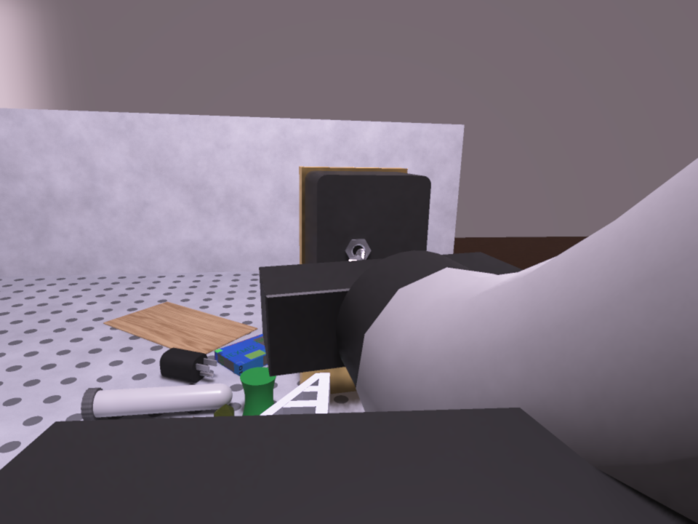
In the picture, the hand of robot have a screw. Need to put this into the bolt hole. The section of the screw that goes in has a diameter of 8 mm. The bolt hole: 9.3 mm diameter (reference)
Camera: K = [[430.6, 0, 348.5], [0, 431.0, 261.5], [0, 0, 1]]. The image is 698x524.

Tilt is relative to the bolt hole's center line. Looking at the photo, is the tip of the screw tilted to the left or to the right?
To the right.
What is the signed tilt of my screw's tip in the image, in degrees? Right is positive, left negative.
21.7°
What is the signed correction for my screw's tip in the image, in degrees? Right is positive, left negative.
-21.7°
